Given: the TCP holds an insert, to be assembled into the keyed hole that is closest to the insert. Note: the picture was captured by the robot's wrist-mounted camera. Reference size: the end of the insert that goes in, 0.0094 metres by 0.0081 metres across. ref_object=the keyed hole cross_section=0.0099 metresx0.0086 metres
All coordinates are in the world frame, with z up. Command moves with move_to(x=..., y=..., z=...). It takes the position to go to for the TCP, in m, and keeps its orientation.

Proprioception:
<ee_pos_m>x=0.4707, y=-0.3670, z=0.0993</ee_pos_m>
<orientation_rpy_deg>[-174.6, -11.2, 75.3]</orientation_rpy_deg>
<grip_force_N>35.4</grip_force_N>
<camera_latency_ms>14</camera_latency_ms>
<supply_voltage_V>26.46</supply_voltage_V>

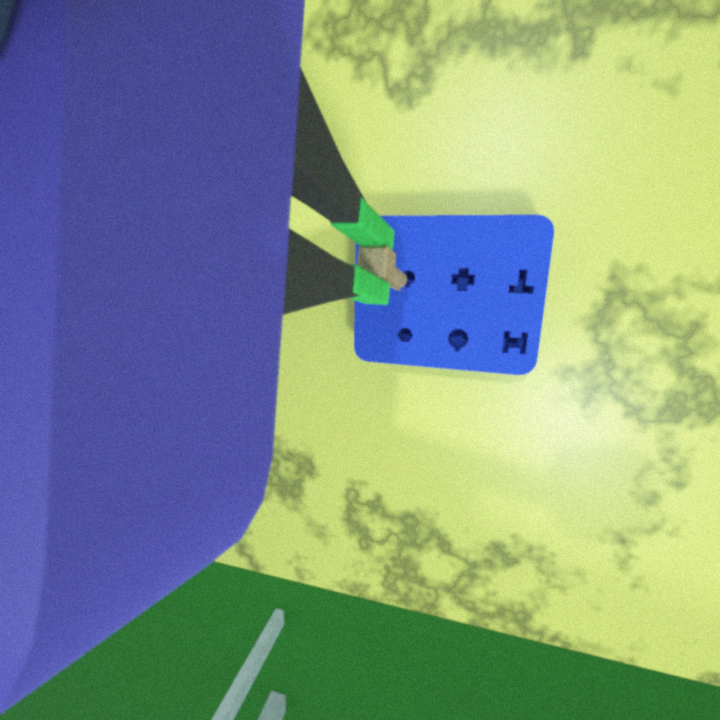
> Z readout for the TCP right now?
0.0993 m

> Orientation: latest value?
[-174.6, -11.2, 75.3]

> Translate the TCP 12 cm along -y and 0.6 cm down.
move_to(x=0.4707, y=-0.4870, z=0.0933)
